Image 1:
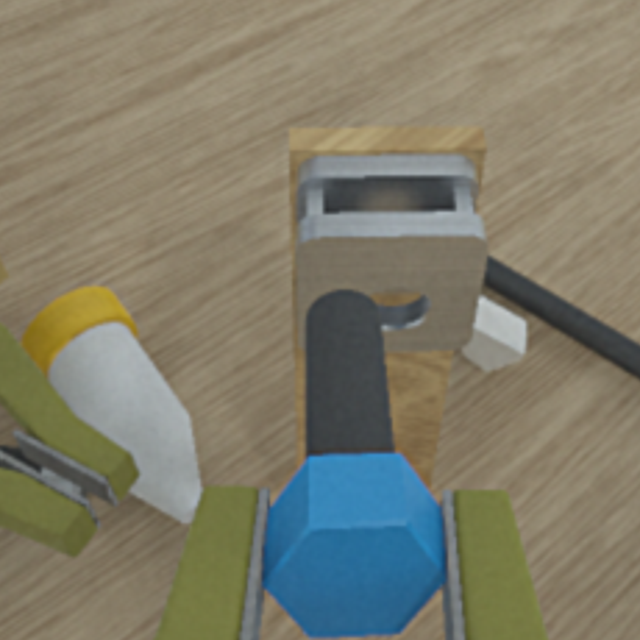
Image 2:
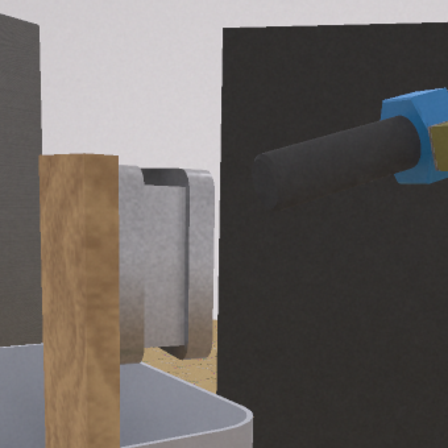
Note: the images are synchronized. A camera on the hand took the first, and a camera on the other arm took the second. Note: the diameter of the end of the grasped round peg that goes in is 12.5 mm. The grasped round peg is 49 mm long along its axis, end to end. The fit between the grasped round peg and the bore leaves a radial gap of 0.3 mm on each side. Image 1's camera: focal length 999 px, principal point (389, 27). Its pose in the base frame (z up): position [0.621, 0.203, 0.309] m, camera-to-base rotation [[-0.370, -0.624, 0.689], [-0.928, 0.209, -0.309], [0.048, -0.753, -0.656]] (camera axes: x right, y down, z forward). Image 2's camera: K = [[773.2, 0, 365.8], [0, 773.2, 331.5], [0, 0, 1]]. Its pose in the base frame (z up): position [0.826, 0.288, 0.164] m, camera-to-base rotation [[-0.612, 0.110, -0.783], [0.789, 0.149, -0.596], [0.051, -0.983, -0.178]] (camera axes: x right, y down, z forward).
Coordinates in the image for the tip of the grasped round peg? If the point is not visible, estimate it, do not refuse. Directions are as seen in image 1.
(343, 316)
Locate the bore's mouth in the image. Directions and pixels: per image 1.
(395, 309)
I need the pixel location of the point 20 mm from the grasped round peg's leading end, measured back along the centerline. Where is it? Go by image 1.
(347, 406)
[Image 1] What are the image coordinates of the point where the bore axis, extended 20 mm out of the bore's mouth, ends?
(402, 408)
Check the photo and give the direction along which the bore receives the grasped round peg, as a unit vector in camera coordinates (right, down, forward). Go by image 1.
[-0.06, -0.66, 0.75]
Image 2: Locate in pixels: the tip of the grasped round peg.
(264, 184)
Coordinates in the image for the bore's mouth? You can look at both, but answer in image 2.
(179, 276)
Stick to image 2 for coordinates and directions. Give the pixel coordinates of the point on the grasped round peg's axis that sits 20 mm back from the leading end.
(341, 161)
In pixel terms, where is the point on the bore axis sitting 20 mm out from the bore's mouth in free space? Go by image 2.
(262, 275)
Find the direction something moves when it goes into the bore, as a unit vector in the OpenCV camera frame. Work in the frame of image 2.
[-0.83, 0.06, -0.55]
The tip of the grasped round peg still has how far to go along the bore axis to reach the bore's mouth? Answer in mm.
14.5 mm
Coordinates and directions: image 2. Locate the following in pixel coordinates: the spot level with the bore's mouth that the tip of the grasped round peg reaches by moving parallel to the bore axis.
(199, 180)
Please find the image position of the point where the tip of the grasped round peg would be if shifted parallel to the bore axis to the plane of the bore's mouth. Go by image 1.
(341, 244)
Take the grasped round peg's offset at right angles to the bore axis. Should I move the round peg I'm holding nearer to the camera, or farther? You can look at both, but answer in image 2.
I should move it farther.
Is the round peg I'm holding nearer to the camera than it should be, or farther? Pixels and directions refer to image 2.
It's nearer than it should be.
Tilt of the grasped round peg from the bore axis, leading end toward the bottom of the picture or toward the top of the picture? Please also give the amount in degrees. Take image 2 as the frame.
18° down
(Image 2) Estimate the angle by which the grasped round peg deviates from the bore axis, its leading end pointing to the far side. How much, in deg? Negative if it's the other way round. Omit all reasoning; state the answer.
1
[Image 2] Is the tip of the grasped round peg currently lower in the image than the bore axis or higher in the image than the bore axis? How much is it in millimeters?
19.9 mm higher
